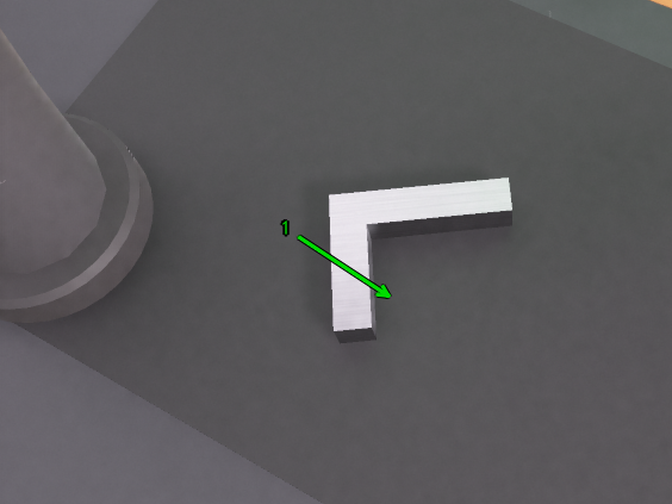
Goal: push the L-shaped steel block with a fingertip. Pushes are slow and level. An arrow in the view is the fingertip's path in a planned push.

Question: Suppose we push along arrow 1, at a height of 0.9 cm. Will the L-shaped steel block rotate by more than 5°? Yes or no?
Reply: Yes

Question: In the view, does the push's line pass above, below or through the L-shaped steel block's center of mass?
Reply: Below it

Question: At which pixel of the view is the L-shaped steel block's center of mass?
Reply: (396, 237)

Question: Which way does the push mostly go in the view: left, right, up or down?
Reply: right

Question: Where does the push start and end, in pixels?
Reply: From (299, 237) to (388, 295)
